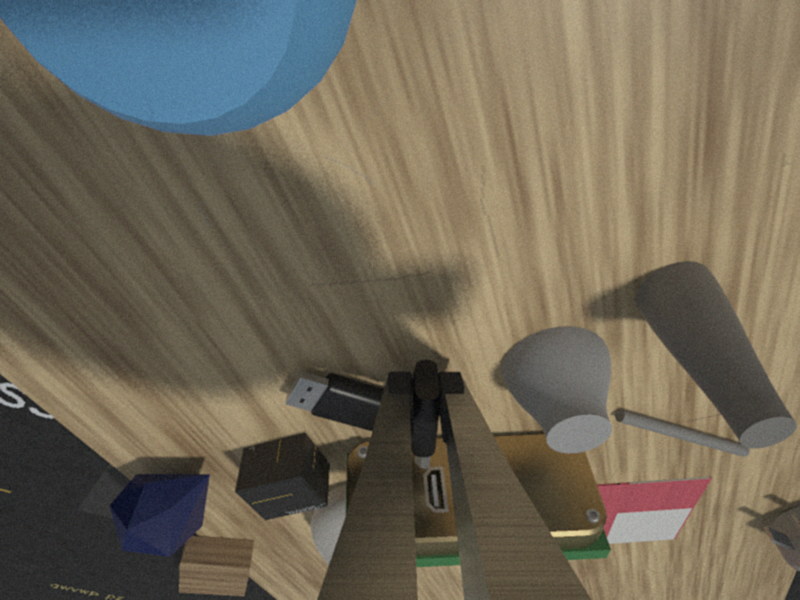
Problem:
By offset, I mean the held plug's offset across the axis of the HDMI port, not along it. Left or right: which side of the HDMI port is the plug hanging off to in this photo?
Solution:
left
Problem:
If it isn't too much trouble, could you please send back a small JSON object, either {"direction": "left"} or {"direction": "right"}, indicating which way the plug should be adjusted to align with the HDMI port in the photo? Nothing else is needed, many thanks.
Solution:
{"direction": "right"}
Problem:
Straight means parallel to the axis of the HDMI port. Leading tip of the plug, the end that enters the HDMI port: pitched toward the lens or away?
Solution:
Away
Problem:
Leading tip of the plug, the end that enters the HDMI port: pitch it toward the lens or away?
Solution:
Toward the lens
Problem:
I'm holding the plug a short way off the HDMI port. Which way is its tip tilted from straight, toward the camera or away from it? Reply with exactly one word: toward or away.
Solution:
away
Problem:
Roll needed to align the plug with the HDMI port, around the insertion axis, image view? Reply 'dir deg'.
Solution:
ccw 3
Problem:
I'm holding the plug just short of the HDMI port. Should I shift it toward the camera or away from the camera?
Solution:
I should shift it toward the camera.
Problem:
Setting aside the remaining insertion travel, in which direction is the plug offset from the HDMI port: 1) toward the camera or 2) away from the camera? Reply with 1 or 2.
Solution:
2
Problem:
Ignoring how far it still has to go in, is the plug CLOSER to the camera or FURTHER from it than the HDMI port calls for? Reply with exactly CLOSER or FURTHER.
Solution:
FURTHER
